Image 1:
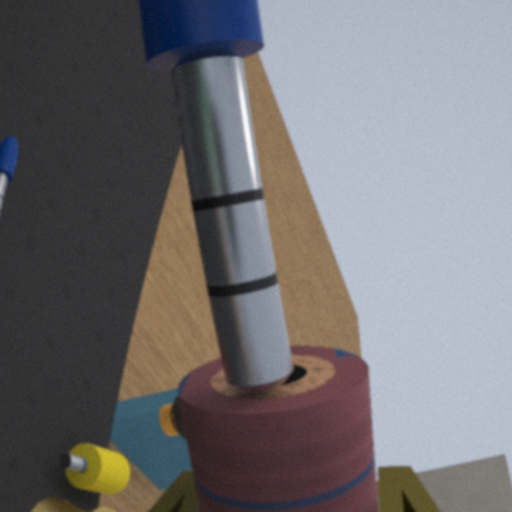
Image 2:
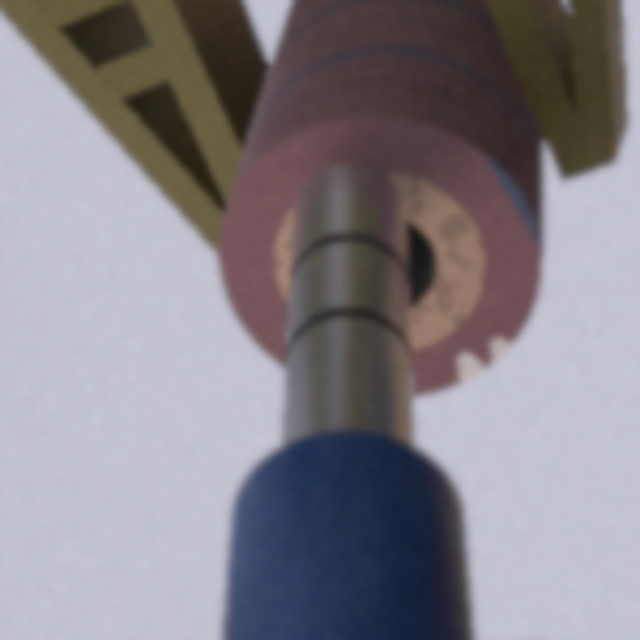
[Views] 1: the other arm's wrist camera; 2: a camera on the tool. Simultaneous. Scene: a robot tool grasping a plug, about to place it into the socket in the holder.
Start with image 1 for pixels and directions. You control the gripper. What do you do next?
Swing the plug's rear end 4 deg right and 3 deg closer to the camera, pivoting on its tip. Move the plug 1.2 mm right and 4.5 mm farther from the camera. Then push it straight in.
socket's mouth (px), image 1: (272, 375)
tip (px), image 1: (261, 383)
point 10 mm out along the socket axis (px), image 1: (262, 276)
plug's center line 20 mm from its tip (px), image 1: (221, 166)
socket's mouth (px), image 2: (379, 264)
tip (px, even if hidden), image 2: (350, 205)
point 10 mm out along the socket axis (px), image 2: (365, 356)
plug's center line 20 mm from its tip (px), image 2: (348, 400)
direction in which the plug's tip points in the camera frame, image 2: [-0.09, -0.51, 0.85]
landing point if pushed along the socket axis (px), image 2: (351, 198)
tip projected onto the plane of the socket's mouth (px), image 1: (262, 392)

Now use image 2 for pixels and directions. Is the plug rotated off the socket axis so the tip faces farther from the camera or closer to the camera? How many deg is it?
1 deg farther
